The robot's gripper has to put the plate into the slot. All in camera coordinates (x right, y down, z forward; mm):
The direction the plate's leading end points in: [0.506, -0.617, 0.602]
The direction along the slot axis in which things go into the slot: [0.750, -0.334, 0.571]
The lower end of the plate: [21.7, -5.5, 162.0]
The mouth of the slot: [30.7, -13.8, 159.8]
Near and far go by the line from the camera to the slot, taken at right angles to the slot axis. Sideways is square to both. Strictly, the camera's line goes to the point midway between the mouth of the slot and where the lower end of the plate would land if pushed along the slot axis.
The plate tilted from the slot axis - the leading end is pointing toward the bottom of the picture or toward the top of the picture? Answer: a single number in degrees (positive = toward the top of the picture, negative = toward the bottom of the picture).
+21

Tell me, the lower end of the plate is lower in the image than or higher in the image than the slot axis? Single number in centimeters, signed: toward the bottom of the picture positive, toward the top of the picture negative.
+0.38

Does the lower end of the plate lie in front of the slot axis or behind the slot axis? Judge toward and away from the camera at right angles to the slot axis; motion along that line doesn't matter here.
Behind

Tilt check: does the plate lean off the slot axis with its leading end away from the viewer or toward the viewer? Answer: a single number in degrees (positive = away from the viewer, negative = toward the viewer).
+5
